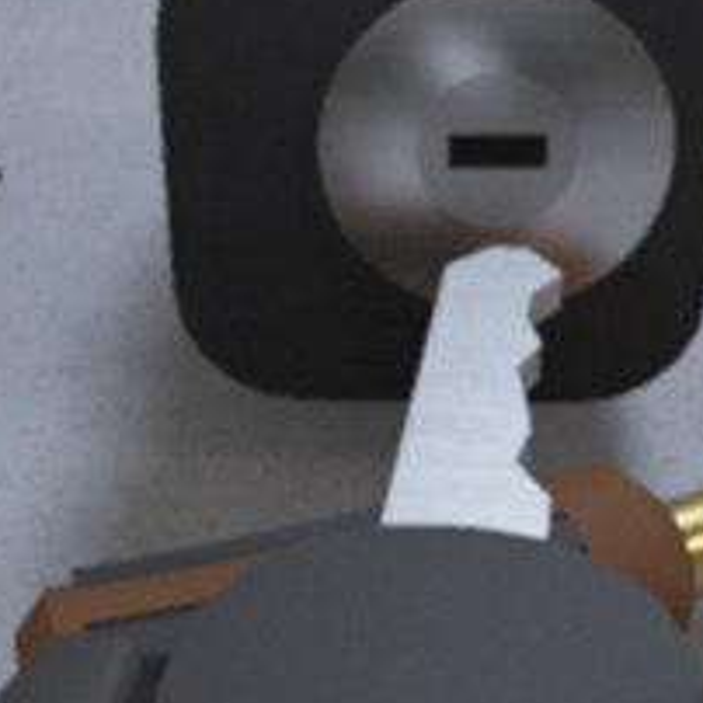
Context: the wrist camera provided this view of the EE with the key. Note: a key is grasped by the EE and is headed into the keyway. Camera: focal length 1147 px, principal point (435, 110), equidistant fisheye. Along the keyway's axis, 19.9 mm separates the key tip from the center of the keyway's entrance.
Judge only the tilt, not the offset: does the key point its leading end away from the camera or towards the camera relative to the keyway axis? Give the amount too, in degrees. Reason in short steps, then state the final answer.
Leading end at (509, 264)
30 mm back along its center line: (459, 572)
If it were straight, that would be at (541, 530)
The difference has a component of 37.7 px away from the camera
At about 15.53 px/mm, that's 37.7 / 15.53 = 2.4 mm
Its rear end leans asin(2.4 / 30) = 5° that way, so its leading end points towards the camera
Answer: Towards, 5 degrees
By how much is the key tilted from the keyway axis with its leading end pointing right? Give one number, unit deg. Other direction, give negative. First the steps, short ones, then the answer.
Leading end at (509, 264)
30 mm back along its center line: (459, 572)
If it were straight, that would be at (541, 530)
The difference has a component of 87.1 px left
At about 20.66 px/mm, that's 87.1 / 20.66 = 4.2 mm
Its rear end leans asin(4.2 / 30) = 8° that way, so its leading end points right
Answer: +8
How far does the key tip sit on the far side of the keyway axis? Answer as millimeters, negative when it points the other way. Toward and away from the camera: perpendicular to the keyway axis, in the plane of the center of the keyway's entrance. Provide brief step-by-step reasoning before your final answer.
Leading end at (509, 264), keyway at (497, 151)
Gap along the axis ≈ 19.9 mm
Pushed straight in, it lands at (497, 167)
Its miss has a component of 15.4 px away from the camera
Scale that way ≈ 10.82 px/mm
Offset = 15.4 / 10.82 = 1.4 mm
Answer: +1.4
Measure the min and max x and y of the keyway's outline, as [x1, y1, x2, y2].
[446, 133, 548, 169]
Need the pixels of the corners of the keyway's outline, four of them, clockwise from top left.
(447, 133), (548, 134), (547, 169), (446, 168)
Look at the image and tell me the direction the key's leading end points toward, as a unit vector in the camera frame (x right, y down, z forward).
[0.14, -0.39, 0.91]
